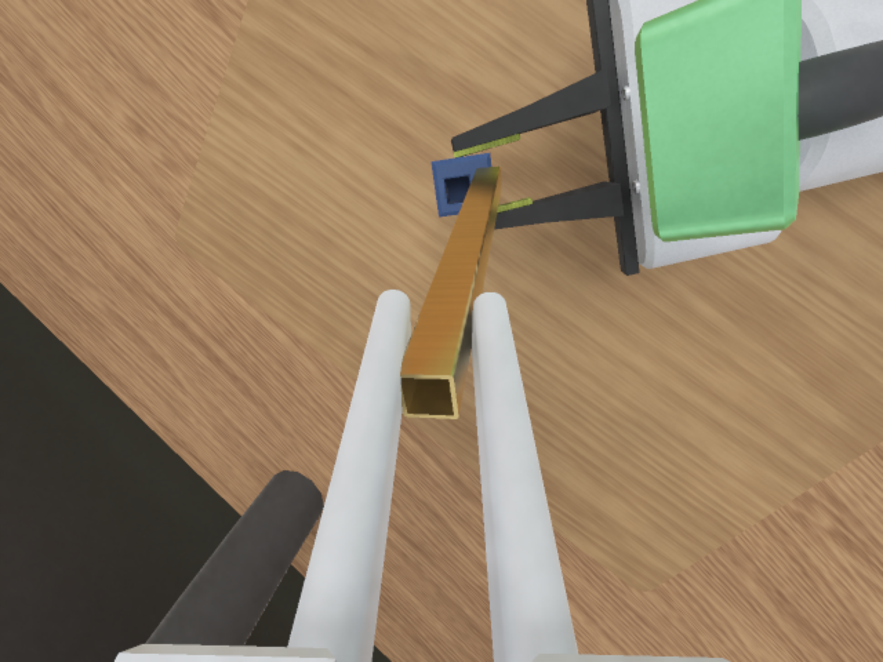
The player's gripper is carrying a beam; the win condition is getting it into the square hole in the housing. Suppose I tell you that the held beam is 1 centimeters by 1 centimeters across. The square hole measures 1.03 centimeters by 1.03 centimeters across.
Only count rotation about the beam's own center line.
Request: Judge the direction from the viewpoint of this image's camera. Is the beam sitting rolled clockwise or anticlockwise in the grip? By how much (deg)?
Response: Anticlockwise, 8°
